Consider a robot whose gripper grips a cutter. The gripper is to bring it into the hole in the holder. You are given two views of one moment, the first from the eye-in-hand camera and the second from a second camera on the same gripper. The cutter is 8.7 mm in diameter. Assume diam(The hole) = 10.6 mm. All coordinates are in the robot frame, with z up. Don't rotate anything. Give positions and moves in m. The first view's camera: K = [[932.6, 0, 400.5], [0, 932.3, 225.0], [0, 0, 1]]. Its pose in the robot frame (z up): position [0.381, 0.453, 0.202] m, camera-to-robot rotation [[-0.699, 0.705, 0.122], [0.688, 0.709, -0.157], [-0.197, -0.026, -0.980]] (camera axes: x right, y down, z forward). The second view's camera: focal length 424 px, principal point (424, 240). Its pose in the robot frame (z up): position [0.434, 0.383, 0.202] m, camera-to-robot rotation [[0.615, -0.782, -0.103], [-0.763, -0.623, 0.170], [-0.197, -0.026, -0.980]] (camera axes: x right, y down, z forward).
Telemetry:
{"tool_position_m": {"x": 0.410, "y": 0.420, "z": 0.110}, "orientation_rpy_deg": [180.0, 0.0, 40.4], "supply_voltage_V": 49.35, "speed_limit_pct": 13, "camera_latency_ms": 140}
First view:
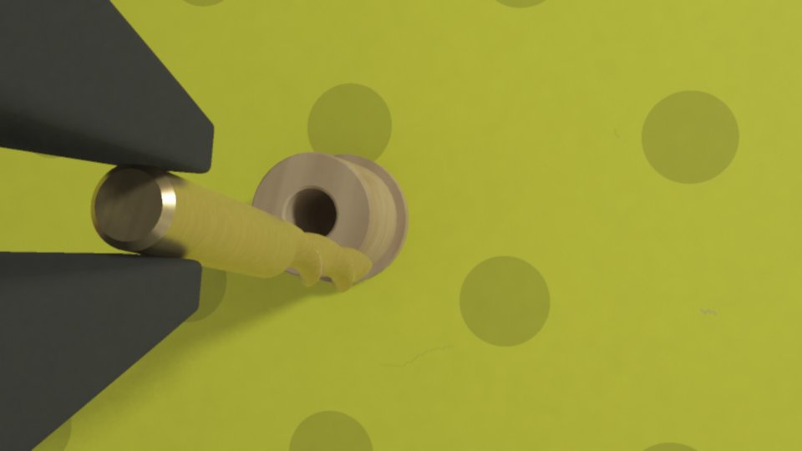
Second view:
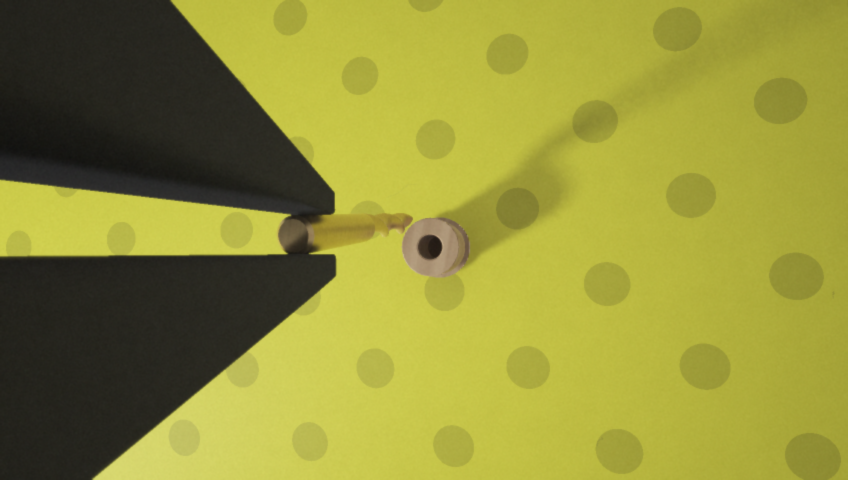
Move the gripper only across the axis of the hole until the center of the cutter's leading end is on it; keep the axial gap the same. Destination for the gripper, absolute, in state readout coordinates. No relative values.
{"x": 0.409, "y": 0.405, "z": 0.110}
